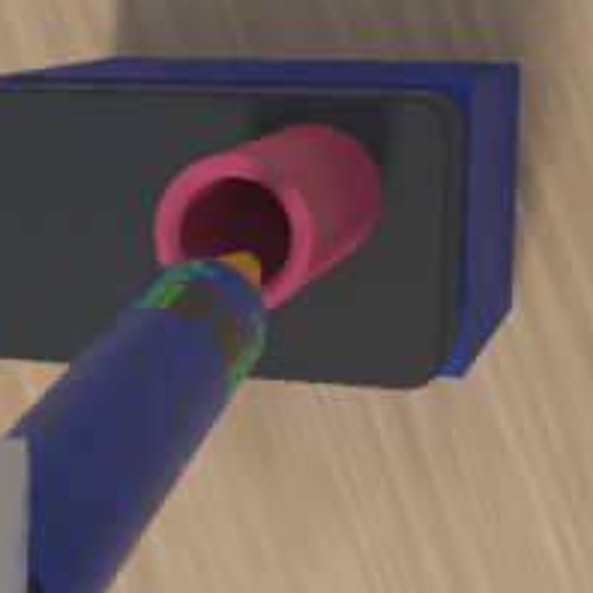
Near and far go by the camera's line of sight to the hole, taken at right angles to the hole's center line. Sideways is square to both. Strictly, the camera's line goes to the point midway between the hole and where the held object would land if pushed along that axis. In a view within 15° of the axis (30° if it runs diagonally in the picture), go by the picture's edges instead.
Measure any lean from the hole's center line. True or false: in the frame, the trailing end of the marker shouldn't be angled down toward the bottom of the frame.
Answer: True
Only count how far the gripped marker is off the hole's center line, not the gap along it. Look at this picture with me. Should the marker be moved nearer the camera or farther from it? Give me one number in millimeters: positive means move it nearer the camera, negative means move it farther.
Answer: -2.4 mm
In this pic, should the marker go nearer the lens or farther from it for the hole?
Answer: Farther
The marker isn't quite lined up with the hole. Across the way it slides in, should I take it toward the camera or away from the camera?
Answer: away
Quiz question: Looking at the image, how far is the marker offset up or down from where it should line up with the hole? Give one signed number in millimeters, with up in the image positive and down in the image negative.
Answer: -4.0 mm
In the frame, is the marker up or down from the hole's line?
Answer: It's down from the line in the frame.
